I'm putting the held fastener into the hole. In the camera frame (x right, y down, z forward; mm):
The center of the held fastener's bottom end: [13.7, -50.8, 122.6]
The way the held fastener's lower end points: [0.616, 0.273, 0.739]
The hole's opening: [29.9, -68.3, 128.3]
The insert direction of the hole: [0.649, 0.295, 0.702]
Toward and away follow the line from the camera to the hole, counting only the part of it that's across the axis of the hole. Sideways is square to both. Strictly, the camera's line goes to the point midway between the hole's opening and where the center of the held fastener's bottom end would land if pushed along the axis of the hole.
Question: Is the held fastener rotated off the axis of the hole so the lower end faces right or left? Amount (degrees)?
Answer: left, 1.4°
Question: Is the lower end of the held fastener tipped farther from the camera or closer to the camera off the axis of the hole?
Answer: farther
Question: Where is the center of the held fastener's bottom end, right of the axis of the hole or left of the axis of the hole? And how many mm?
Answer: left, 19.3 mm
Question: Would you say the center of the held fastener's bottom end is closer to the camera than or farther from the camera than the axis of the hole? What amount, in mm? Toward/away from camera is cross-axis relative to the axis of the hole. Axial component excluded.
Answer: closer, 11.7 mm
